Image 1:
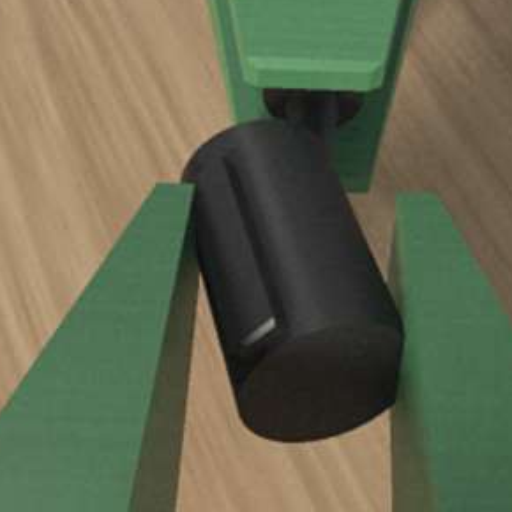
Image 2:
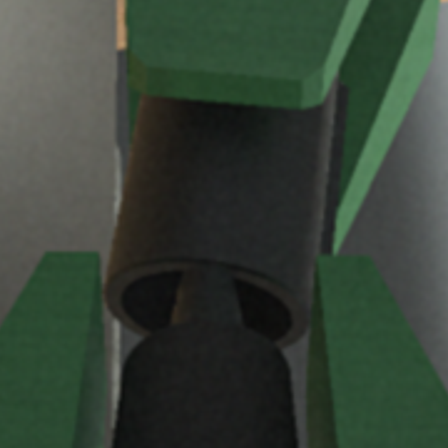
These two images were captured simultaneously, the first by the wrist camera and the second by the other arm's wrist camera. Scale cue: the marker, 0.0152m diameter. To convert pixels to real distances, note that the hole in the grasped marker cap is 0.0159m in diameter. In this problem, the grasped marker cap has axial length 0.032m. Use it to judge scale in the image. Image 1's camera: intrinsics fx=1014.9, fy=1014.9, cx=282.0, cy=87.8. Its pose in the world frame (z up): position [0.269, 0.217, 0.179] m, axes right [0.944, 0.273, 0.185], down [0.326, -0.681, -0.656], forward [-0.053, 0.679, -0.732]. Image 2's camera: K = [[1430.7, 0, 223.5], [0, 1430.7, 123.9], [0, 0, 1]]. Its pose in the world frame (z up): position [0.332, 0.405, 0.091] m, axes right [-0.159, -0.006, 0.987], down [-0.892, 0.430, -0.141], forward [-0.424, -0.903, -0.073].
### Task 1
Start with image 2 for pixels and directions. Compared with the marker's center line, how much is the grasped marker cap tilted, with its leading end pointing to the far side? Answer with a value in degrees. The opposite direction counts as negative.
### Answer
17
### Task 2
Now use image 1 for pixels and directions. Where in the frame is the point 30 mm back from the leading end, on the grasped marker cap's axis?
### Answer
[323, 370]
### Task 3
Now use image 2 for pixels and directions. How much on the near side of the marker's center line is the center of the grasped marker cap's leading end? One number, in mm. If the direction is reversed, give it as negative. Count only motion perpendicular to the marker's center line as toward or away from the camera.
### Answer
-7.2
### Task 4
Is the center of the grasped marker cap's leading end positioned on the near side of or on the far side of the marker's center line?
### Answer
Far side
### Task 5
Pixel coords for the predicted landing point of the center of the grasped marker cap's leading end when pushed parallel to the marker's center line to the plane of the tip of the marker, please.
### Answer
[205, 337]
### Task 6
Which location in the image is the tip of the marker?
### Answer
[207, 281]
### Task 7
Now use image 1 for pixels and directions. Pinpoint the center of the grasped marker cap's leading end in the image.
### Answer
[254, 176]
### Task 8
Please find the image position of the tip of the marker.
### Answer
[311, 159]
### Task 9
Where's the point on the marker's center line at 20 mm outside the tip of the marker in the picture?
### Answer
[308, 293]
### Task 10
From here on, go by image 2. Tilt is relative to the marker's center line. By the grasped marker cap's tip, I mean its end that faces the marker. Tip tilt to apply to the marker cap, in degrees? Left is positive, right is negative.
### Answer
-7°
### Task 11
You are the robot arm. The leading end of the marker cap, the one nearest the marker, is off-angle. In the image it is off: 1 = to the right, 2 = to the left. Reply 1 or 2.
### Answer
2
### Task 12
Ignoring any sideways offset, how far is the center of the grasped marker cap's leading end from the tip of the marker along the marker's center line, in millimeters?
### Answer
3.1 mm
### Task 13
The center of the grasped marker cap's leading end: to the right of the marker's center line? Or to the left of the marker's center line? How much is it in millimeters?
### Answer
Left, 0.1 mm
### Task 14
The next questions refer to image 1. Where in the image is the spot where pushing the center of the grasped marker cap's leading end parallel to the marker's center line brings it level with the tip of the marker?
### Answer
[255, 158]
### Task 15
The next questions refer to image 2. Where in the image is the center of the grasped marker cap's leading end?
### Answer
[206, 312]
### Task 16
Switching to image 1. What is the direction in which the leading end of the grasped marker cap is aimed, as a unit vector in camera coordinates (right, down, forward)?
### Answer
[-0.26, -0.60, 0.75]
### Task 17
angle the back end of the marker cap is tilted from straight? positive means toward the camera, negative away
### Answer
+8°
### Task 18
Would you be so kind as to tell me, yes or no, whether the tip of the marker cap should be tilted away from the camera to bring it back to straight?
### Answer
No
